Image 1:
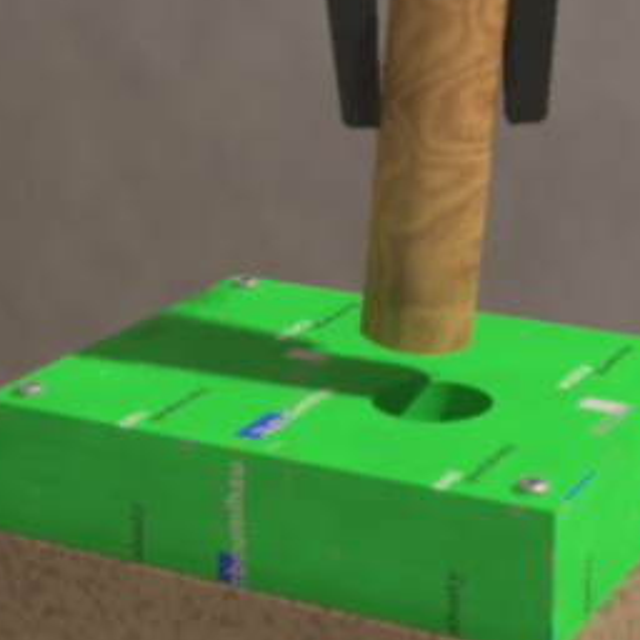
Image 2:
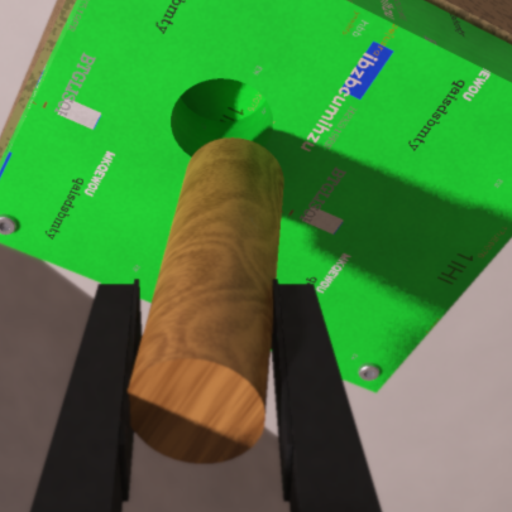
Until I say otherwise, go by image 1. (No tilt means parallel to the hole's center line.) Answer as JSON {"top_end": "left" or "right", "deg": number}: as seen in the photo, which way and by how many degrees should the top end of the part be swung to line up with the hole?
{"top_end": "left", "deg": 5}
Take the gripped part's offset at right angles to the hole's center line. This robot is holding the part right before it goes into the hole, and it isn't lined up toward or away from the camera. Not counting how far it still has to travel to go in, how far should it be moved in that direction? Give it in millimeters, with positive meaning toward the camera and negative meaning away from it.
+7 mm
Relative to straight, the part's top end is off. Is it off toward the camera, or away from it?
toward
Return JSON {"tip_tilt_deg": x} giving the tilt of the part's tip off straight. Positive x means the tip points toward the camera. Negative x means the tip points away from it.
{"tip_tilt_deg": -4}
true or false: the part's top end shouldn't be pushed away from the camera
false
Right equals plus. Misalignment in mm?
-3 mm
